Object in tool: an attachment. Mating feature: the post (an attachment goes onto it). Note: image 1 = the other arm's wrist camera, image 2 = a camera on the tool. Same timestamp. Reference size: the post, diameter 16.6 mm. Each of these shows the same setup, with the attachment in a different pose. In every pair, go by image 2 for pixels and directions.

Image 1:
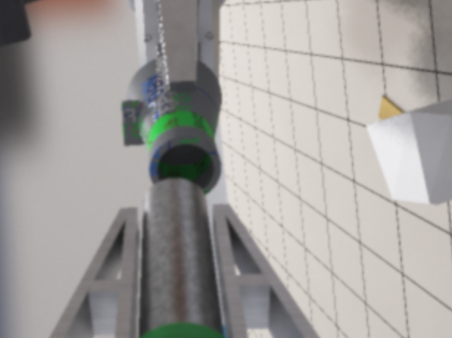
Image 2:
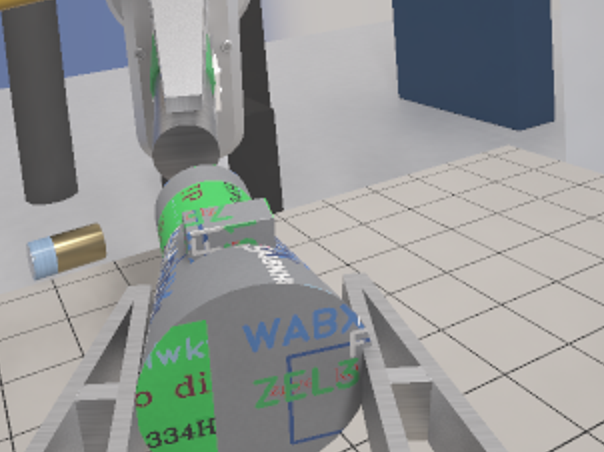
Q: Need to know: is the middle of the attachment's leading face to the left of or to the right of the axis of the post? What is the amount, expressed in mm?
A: Right, 3.0 mm
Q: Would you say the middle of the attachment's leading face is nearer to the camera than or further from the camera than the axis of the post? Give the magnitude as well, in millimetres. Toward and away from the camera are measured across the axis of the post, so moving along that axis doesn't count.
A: Further, 3.5 mm
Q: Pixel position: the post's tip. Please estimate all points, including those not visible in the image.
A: (186, 154)

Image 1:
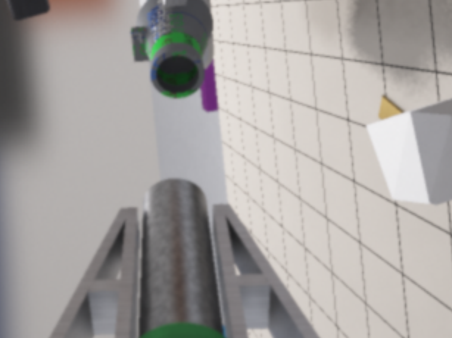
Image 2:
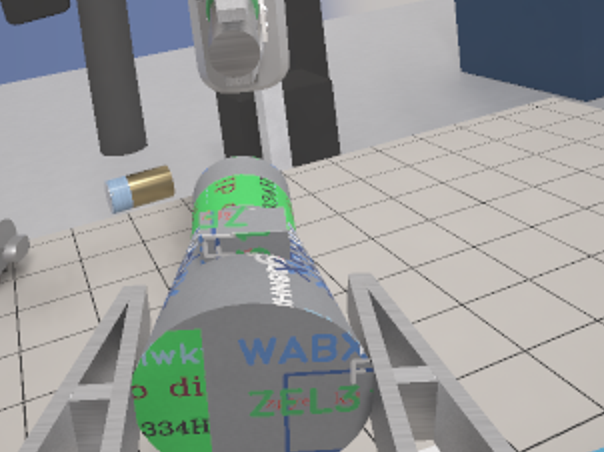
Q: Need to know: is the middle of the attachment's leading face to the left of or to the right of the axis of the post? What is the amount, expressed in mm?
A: Right, 0.1 mm
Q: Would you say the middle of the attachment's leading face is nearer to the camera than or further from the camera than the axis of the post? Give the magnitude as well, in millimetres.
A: Further, 3.4 mm
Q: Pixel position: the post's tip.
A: (234, 54)

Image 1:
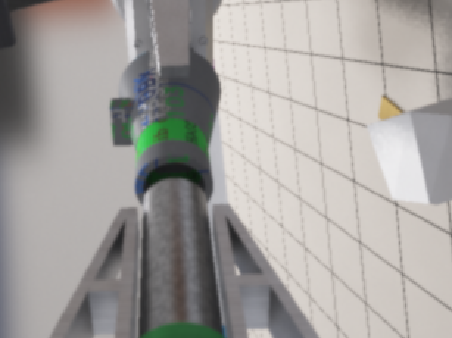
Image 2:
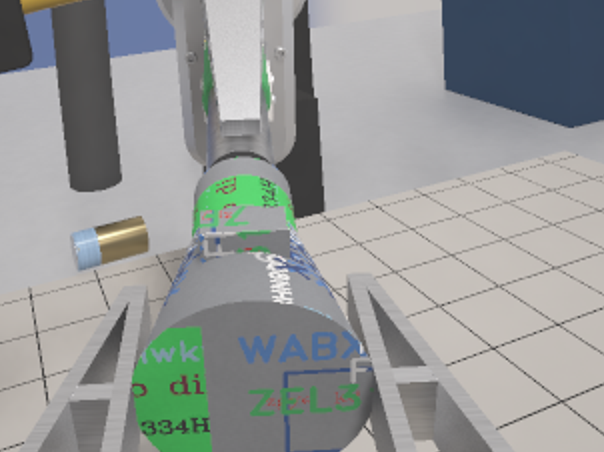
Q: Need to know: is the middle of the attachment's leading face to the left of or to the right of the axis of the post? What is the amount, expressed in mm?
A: 0.0 mm
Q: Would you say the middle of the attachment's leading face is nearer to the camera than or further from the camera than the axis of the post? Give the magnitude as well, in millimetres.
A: 0.0 mm
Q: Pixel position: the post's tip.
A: (241, 181)

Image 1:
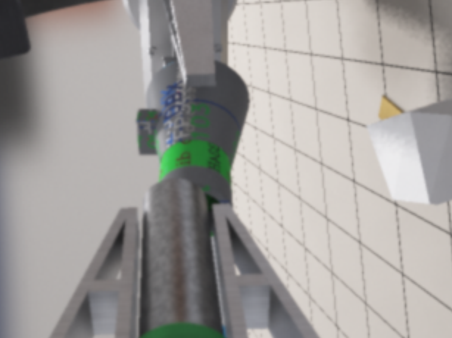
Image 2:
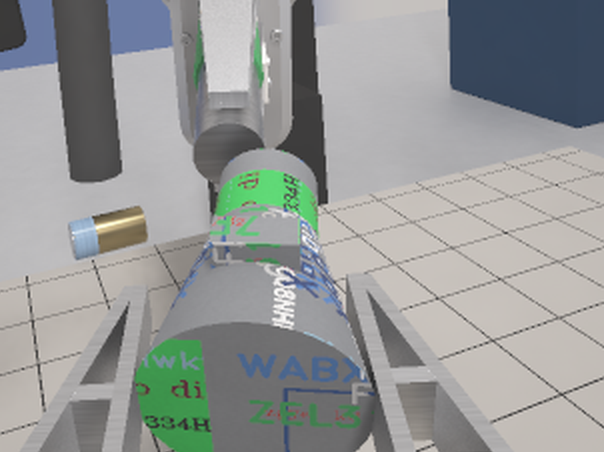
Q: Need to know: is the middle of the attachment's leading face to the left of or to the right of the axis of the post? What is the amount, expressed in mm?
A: Right, 8.3 mm
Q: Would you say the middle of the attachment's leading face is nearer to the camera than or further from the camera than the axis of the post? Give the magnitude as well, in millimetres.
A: Further, 5.2 mm
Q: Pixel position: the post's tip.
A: (229, 155)
